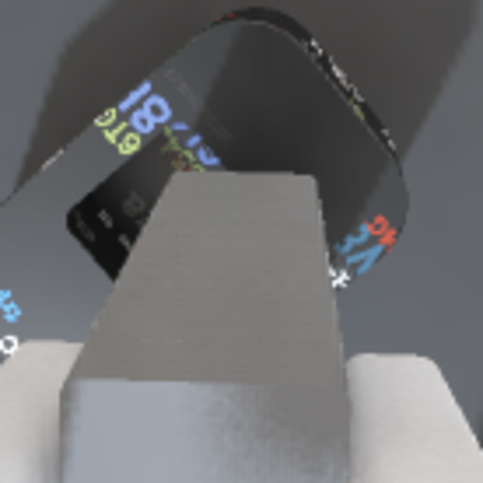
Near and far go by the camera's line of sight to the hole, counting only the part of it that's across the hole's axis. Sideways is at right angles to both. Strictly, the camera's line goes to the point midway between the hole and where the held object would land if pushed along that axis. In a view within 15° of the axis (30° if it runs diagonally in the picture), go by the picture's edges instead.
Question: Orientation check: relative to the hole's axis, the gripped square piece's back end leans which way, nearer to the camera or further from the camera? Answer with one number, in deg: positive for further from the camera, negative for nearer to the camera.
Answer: -2.3
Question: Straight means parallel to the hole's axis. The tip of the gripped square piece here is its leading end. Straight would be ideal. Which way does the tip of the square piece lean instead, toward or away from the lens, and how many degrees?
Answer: Away from the lens, 2.3°
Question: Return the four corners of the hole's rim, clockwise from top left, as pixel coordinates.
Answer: [57, 219], [180, 115], [287, 242], [163, 338]
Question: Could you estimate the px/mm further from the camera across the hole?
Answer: 7.9
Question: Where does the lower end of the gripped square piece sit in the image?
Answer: [241, 243]
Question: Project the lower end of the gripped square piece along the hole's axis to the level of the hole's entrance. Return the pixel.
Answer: [242, 242]
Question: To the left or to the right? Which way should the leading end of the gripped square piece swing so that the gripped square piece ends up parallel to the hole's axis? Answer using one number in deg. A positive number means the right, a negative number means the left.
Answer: 1.1
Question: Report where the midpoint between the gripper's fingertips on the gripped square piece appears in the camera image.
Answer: [222, 420]
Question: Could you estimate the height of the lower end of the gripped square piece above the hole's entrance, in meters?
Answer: 0.001
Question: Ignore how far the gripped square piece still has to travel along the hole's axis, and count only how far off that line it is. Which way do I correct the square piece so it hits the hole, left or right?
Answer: left
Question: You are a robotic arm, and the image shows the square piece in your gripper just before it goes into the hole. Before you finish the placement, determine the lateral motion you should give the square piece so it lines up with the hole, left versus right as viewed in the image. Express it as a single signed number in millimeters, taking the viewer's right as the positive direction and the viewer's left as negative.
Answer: -9 mm
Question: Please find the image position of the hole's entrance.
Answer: [171, 230]
